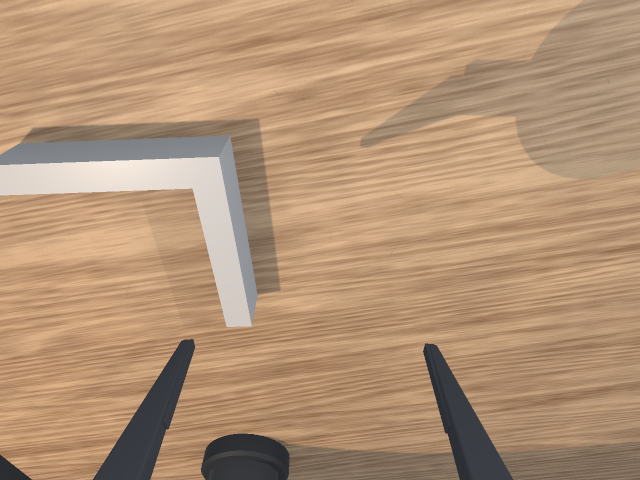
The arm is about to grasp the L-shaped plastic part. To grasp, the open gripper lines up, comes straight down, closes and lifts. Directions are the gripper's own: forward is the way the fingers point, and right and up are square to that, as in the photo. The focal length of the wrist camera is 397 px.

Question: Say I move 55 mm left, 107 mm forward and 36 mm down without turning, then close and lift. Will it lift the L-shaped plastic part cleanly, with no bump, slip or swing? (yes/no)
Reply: yes

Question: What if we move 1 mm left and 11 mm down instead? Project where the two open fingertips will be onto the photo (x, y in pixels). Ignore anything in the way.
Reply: (196, 362) and (416, 366)

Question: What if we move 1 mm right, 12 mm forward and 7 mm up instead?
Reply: (203, 307) and (423, 312)
